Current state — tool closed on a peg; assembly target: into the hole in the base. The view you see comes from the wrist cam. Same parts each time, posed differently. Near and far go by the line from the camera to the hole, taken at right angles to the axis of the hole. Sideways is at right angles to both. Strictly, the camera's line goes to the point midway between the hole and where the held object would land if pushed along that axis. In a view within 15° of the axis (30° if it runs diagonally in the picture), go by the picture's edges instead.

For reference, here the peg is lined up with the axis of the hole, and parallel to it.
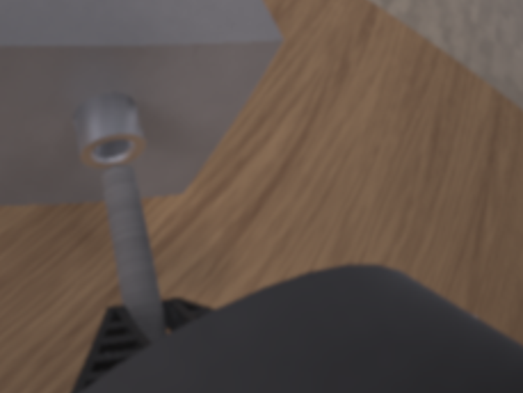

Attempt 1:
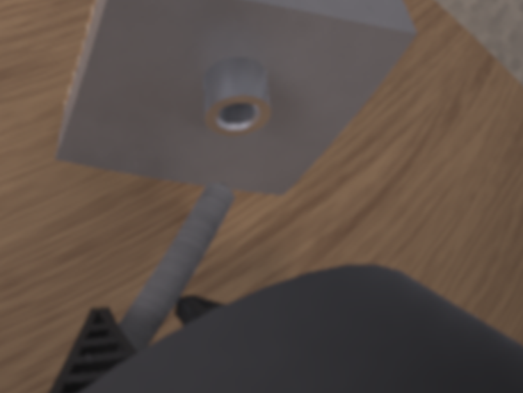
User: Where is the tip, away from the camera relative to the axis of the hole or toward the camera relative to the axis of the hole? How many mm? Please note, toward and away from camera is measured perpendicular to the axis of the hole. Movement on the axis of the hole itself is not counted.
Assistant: away, 13.1 mm

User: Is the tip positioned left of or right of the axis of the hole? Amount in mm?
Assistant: left, 5.1 mm
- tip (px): (221, 189)

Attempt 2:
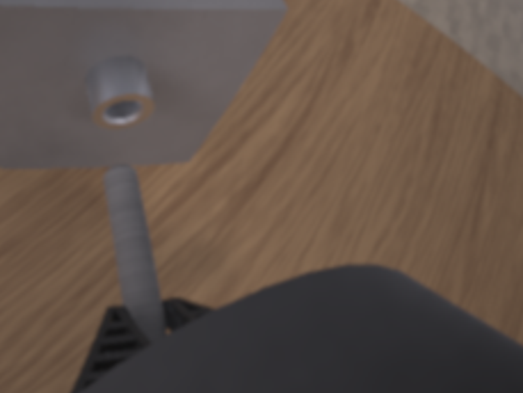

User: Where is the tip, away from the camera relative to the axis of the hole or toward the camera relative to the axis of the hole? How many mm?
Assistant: away, 0.2 mm

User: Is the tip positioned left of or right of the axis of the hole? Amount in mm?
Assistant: left, 3.9 mm
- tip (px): (119, 170)
